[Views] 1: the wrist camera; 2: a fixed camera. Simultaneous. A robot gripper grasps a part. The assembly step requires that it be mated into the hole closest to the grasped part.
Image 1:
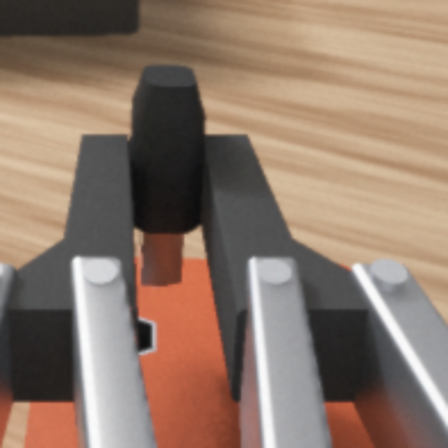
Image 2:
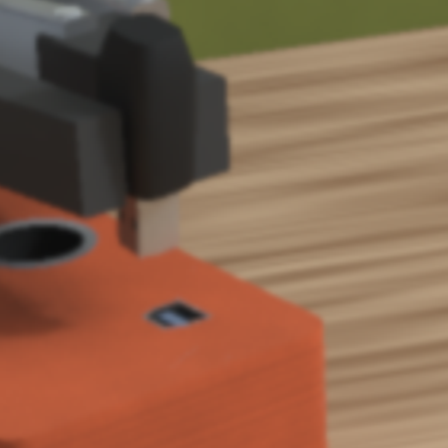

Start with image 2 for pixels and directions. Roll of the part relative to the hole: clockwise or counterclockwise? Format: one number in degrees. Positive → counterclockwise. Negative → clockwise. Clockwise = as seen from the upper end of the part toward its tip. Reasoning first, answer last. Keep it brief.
Across its tip, its midline runs from (128, 251) to (163, 237)
Matched to the hole, that would run from (127, 251) to (164, 237)
So it's rolled about 2° counterclockwise
Answer: 2
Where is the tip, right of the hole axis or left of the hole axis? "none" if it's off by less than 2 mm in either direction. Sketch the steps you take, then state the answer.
Tip at (146, 244), hole at (174, 315)
Gap along the axis ≈ 14.2 mm
Pushed straight in, it lands at (151, 324)
Its miss has a component of 23.3 px left
Scale that way ≈ 6.06 px/mm
Offset = 23.3 / 6.06 = 3.8 mm
Answer: left
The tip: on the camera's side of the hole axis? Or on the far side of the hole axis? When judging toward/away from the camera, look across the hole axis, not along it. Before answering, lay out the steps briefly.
Image 2: tip at (146, 244), hole at (174, 315)
Image 1: tip at (159, 274), hole at (132, 335)
Let g be the gap along the axis, d the offset away from image 2's camera, and s the offset to the right in image 2
s ≈ -3.8 mm
In image 2 it looks 11.7 mm out along the axis: 0.91 g + 0.41 d = 11.7
In image 1 it looks 10.3 mm out along the axis: 0.71 g - 0.59 d + 0.39 s = 10.3
Solving: g = 14.2 mm, d = -2.9 mm
Answer: camera's side
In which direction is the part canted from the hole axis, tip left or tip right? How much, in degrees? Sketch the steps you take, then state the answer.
Tip at (146, 244)
30 mm back along its center line: (145, 75)
If it were straight, that would be at (133, 66)
The difference has a component of 11.3 px right
At about 6.44 px/mm, that's 11.3 / 6.44 = 1.8 mm
Its upper end leans asin(1.8 / 30) = 3° that way, so its tip points left
Answer: 3 deg left
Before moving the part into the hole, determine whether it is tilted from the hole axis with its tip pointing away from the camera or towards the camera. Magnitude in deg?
8 deg away
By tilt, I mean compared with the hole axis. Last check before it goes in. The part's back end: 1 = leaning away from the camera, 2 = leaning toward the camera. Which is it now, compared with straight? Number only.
2
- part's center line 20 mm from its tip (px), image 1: (164, 172)
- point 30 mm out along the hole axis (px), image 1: (134, 201)
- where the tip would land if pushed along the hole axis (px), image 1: (157, 335)
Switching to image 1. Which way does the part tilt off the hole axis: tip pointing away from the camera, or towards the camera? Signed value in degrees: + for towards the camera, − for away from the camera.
8
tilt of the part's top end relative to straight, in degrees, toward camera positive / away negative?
-8°
